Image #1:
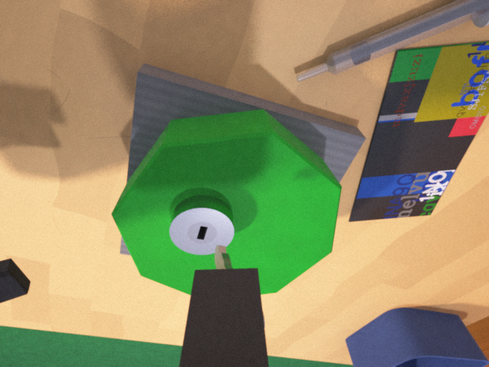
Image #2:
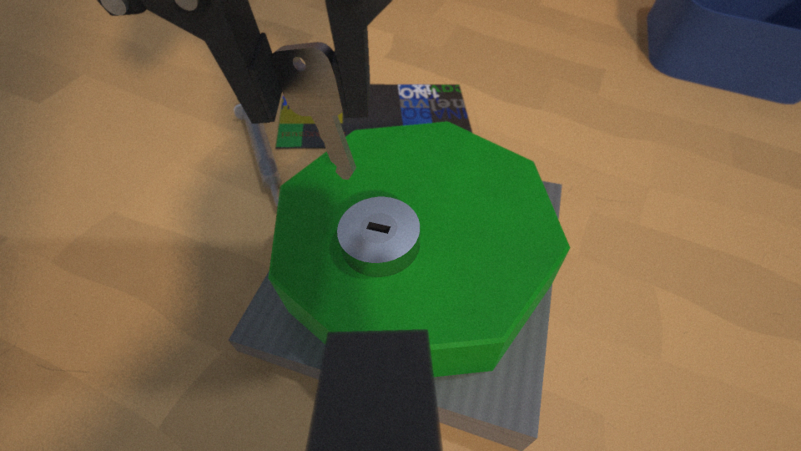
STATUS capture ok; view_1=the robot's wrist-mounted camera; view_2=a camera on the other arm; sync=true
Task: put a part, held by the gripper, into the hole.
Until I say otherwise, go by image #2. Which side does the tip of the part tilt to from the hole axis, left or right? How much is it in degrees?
right, 8°
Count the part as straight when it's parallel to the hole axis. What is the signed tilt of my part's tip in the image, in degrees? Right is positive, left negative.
8°
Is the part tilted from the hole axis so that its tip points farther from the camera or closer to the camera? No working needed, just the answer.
closer
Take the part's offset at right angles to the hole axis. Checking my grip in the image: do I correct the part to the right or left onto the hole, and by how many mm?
Right, 7.5 mm
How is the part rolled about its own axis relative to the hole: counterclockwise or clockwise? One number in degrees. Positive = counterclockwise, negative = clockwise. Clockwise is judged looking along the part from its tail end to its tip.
-2
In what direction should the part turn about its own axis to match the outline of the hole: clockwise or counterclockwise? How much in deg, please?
counterclockwise, 2°
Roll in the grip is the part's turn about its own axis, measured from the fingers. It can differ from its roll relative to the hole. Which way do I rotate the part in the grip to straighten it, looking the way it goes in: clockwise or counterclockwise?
counterclockwise
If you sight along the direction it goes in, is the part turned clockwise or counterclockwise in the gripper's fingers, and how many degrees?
Clockwise, 21 degrees
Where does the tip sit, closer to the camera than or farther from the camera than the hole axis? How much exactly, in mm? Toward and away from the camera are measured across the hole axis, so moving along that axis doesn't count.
farther, 9.8 mm
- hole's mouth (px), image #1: (202, 233)
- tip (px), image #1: (219, 247)
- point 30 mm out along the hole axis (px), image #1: (198, 289)
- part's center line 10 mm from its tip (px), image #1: (223, 264)
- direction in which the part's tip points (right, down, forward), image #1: [-0.24, -0.38, 0.89]
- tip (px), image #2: (347, 176)
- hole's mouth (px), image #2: (378, 227)
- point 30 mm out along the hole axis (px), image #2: (369, 167)
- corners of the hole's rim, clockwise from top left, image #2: (369, 221), (390, 226), (387, 233), (366, 228)
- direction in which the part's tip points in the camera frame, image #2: [0.22, 0.72, 0.66]
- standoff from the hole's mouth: 18.3 mm
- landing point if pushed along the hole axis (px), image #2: (354, 211)
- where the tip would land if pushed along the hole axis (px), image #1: (218, 217)
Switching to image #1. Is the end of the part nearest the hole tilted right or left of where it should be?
left
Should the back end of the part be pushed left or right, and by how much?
Left, 8°
